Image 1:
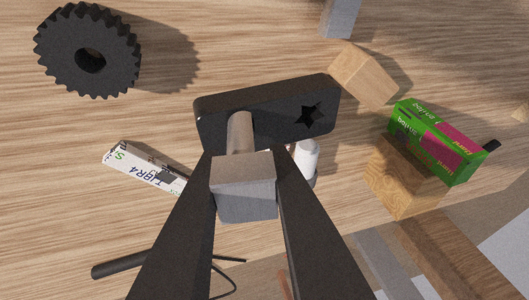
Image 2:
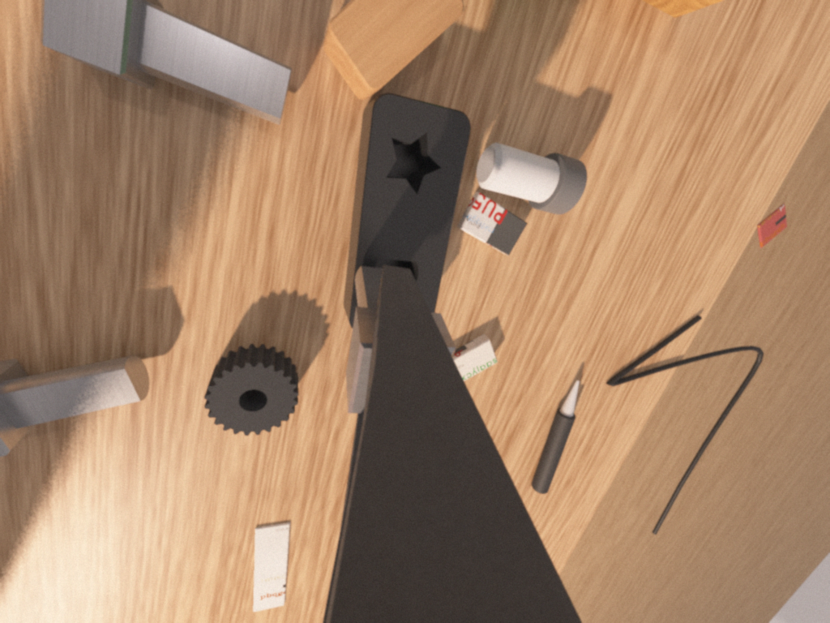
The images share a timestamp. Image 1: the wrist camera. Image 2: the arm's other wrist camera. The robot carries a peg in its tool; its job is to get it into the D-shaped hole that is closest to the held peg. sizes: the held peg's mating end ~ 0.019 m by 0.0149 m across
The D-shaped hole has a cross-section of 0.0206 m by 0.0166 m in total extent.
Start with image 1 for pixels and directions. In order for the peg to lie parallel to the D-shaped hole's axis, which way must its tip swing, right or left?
Left
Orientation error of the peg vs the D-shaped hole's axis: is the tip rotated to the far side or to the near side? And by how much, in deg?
7° to the far side
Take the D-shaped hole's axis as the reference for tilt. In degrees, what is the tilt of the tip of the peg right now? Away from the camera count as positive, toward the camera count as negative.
+7°
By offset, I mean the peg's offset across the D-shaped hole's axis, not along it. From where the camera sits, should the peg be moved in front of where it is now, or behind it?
behind
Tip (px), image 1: (243, 124)
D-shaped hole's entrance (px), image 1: (245, 130)
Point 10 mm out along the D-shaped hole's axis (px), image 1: (249, 140)
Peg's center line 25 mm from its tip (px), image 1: (244, 150)
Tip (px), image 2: (377, 279)
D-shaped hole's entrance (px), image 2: (396, 273)
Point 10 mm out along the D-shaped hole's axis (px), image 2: (402, 280)
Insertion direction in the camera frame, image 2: [-0.30, -0.38, 0.88]
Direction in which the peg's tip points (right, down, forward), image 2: [-0.19, -0.56, 0.81]
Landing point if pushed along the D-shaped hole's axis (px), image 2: (375, 276)
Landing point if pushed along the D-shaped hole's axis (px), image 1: (241, 119)
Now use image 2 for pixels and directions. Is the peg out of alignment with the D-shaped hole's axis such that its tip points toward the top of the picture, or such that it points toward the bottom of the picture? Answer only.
Up
